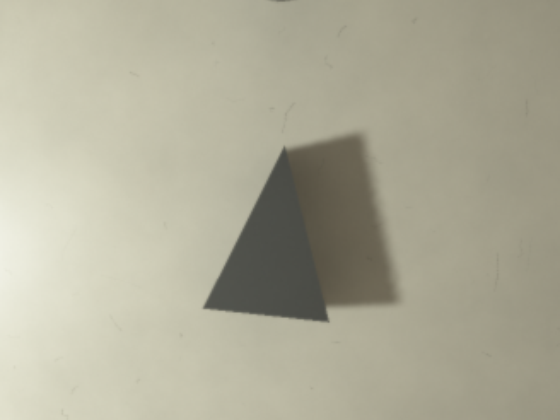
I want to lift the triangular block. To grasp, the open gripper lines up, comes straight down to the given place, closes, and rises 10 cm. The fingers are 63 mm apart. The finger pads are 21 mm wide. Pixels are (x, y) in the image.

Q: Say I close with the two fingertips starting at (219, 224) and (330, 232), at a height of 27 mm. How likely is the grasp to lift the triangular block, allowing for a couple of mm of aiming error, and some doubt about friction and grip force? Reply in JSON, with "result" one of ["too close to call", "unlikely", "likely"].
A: {"result": "likely"}
